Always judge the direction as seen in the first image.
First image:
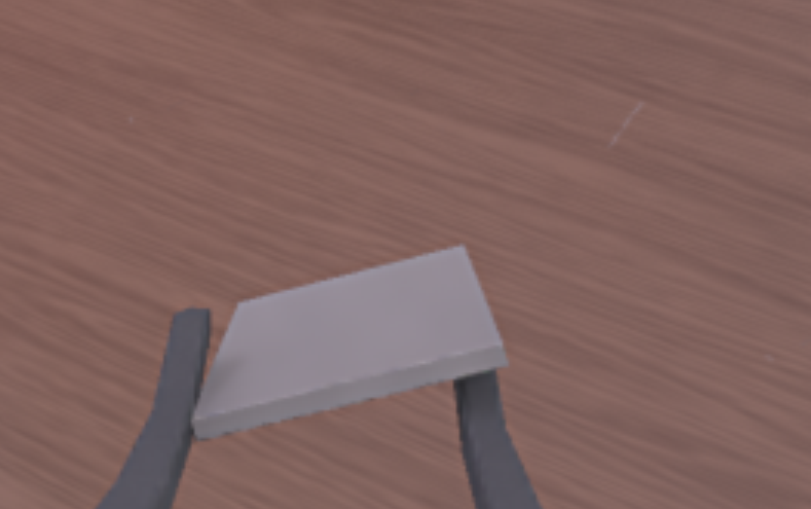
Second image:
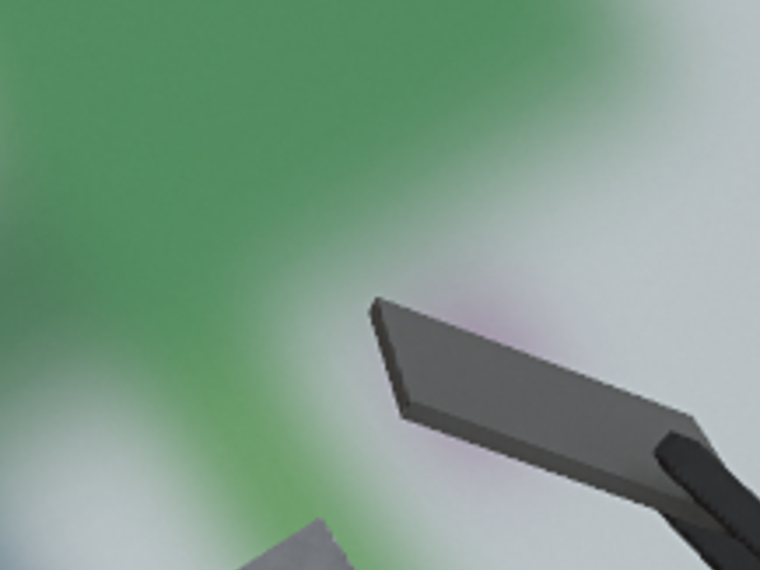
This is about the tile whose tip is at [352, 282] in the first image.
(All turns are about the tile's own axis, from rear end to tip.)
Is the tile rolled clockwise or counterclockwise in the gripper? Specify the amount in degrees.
17 degrees counterclockwise
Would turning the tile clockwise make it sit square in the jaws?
yes
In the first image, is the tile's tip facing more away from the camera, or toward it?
away
